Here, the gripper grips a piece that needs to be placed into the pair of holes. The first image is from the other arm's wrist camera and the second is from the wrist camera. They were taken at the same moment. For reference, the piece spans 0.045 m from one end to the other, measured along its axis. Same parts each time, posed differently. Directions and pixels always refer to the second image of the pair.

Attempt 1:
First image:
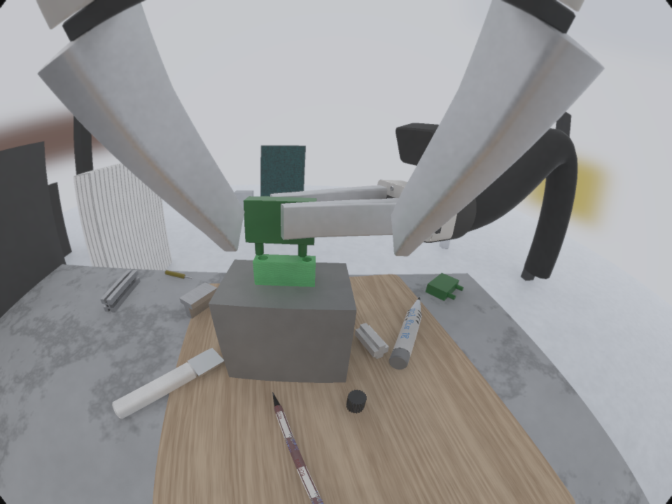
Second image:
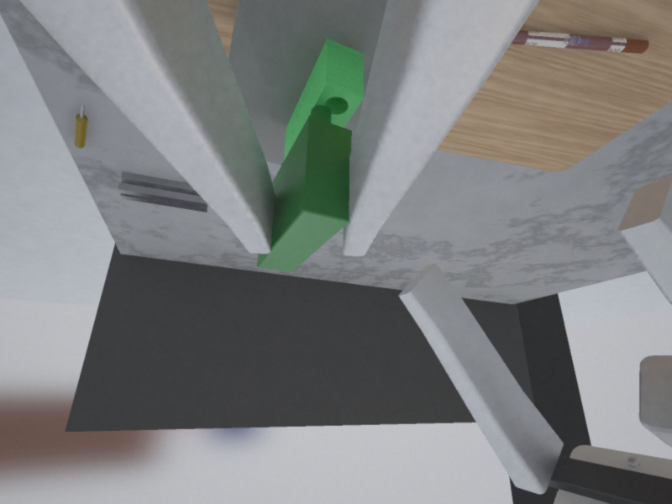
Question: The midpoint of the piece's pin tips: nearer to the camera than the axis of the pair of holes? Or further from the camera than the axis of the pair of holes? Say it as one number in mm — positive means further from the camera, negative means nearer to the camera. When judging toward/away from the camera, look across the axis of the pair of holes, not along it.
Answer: +2

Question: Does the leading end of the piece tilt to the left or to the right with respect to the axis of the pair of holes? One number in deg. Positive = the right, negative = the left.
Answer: +1

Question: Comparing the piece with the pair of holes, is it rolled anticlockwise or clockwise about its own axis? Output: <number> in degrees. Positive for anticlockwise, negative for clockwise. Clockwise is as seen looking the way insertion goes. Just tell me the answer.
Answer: -1

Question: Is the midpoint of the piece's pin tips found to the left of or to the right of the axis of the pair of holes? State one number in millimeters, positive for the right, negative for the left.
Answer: -5

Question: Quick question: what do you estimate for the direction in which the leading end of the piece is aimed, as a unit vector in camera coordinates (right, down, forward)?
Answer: [0.02, -0.93, 0.37]

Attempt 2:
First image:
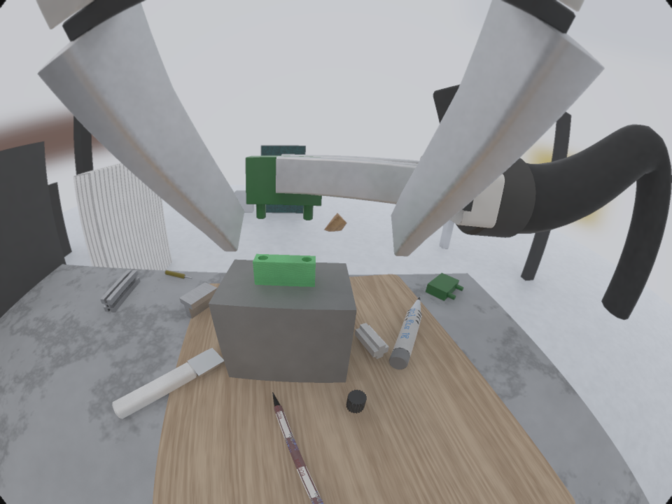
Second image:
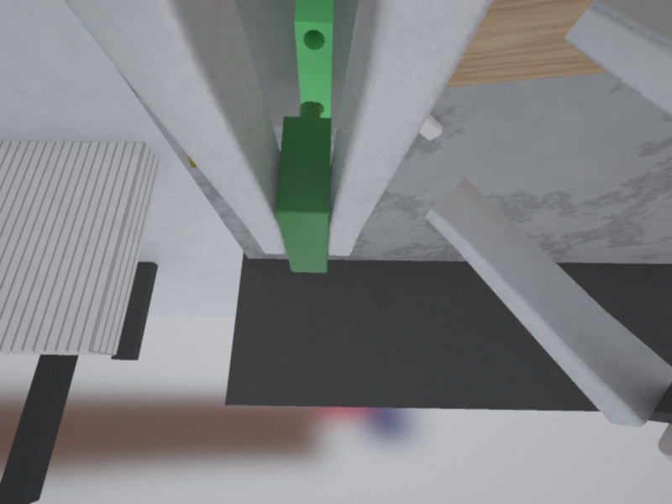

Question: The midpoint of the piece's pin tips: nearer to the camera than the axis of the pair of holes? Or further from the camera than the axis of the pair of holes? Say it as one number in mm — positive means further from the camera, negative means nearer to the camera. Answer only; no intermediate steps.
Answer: 0

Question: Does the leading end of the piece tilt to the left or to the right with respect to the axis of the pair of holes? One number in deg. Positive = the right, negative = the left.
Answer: 0

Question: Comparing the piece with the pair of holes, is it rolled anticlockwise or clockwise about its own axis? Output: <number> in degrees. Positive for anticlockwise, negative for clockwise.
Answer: 0

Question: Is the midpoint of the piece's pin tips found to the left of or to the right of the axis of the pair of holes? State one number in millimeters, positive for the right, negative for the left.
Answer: 0

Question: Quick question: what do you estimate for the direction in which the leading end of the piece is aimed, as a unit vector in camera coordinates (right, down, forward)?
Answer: [0.02, -0.93, 0.36]
